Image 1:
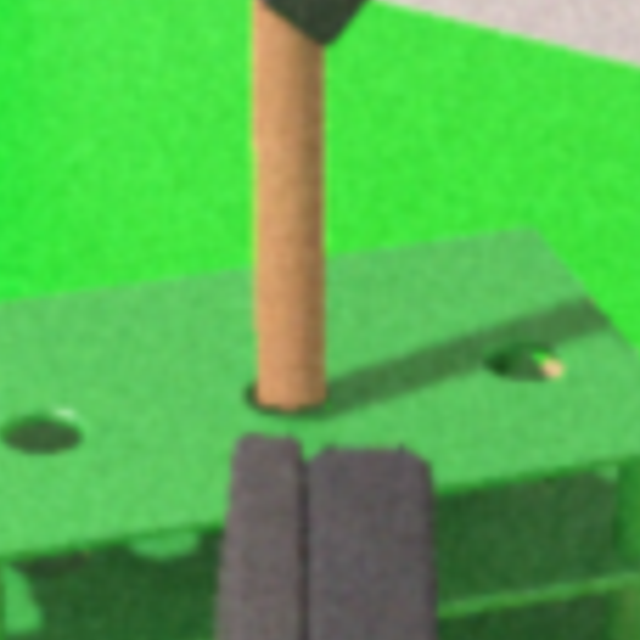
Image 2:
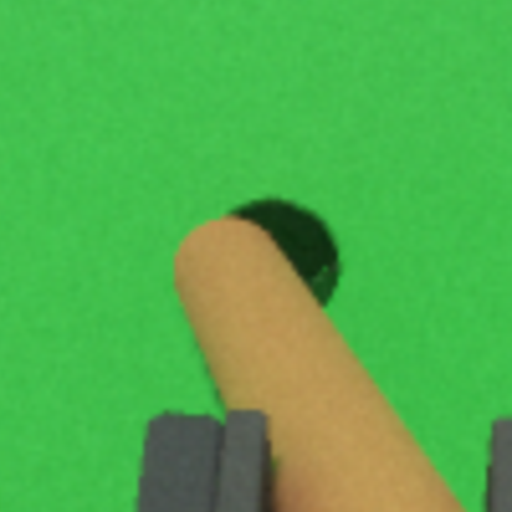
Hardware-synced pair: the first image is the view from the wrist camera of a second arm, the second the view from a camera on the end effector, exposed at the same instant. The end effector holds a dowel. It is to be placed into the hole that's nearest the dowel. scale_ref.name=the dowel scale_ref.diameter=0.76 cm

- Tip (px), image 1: [292, 401]
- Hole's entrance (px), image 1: [286, 394]
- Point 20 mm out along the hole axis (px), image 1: [290, 233]
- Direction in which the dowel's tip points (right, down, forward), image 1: [0.05, 0.92, 0.38]
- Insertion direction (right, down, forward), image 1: [0.04, 0.80, 0.59]
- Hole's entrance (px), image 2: [272, 269]
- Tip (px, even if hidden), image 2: [226, 269]
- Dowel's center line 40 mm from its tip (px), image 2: [337, 465]
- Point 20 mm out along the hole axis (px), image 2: [243, 341]
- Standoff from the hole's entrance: 0.9 mm
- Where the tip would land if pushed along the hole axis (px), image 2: [227, 266]
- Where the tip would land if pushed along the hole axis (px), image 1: [292, 409]

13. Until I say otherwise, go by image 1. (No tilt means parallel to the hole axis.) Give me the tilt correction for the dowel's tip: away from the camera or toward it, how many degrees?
Away from the camera, 14°

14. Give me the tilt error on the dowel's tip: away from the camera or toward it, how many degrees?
Toward the camera, 14°

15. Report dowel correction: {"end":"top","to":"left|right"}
{"end":"top","to":"right"}

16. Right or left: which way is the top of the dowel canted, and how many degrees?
Left, 2 degrees

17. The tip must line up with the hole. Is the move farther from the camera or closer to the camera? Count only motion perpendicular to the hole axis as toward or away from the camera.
Farther

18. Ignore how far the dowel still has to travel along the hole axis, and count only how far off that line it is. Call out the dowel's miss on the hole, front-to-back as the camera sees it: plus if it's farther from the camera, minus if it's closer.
-3.1 mm

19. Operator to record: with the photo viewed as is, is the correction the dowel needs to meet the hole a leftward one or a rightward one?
Leftward
